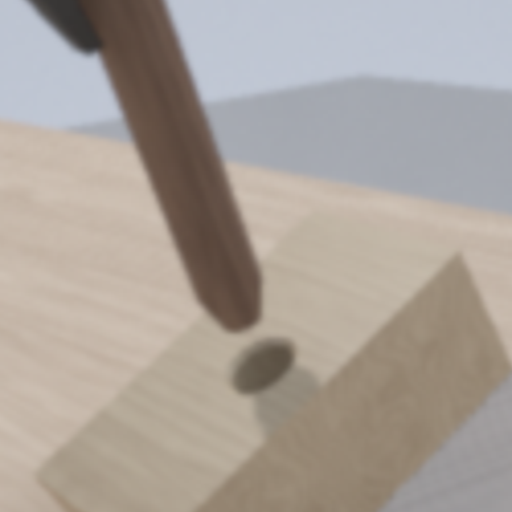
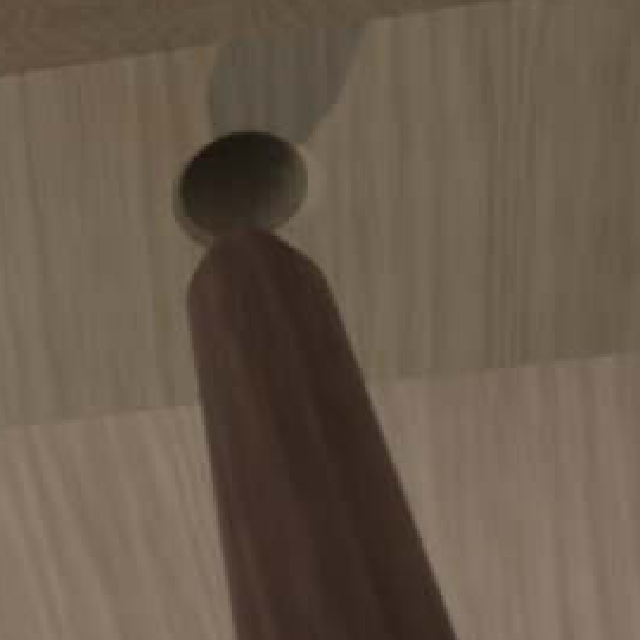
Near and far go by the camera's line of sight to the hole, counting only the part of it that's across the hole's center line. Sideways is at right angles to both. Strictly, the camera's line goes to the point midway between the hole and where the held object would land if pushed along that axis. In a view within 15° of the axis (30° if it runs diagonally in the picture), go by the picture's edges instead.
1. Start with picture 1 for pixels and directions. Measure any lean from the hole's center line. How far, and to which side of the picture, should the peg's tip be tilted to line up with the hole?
9.9° to the right
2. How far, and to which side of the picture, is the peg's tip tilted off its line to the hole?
9.9° to the left
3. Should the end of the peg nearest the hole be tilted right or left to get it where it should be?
right
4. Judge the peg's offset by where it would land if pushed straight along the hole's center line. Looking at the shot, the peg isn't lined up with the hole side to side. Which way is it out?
Right
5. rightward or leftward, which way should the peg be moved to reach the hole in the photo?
leftward
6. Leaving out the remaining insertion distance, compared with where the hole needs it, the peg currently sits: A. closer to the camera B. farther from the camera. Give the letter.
B
